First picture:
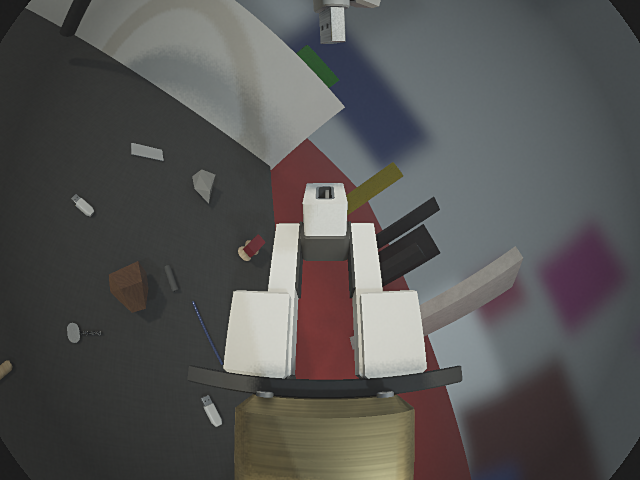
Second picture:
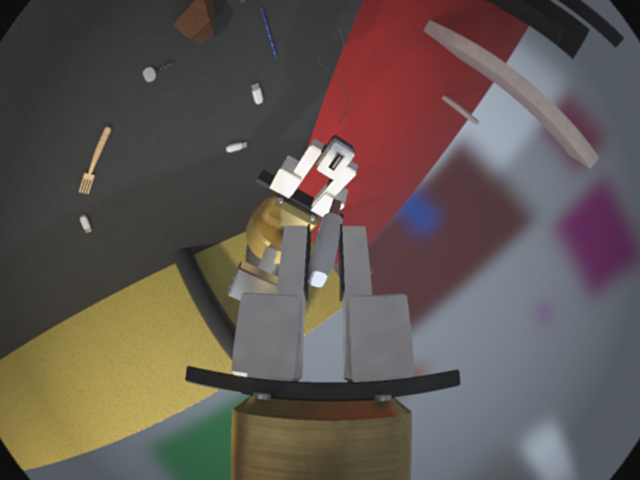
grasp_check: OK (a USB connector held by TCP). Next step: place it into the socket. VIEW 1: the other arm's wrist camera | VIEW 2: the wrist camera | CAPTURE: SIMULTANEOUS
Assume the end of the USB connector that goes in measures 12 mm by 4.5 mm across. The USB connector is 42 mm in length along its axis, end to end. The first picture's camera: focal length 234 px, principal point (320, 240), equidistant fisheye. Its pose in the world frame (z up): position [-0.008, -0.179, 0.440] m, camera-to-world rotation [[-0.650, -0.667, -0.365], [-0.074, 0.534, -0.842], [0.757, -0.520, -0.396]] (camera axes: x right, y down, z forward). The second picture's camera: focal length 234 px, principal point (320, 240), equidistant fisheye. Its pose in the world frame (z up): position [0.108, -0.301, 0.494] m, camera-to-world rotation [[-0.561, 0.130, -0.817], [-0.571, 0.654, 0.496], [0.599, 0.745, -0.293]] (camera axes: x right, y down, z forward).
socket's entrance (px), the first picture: (325, 192)
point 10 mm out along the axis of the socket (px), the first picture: (324, 168)
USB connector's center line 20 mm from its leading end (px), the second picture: (327, 237)
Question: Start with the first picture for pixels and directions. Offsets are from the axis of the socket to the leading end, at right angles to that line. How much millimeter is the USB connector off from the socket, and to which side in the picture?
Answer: 3 mm to the right
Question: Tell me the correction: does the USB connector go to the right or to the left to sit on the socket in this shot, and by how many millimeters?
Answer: To the left, 3 millimeters
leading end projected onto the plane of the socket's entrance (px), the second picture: (333, 172)
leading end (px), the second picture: (334, 208)
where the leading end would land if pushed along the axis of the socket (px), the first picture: (332, 199)
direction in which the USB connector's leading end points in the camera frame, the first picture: [0.05, 0.71, 0.70]
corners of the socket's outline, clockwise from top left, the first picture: (318, 187), (331, 187), (332, 198), (318, 198)
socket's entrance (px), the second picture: (335, 162)
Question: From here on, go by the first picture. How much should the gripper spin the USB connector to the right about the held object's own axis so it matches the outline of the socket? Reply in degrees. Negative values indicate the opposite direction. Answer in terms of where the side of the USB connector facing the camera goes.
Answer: -16
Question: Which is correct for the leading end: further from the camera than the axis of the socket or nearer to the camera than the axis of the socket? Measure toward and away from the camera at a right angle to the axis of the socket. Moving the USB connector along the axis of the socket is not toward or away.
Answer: nearer
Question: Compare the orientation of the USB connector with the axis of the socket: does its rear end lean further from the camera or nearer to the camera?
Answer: nearer
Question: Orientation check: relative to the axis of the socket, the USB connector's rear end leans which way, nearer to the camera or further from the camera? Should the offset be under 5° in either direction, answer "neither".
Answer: nearer
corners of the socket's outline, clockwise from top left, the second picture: (337, 152), (343, 156), (333, 171), (327, 167)
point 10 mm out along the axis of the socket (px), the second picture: (335, 166)
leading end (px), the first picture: (332, 42)
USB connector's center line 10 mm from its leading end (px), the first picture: (331, 15)
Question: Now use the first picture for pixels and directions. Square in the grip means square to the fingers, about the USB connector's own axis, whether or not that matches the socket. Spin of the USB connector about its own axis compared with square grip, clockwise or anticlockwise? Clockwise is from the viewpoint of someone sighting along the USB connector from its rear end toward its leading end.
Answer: clockwise
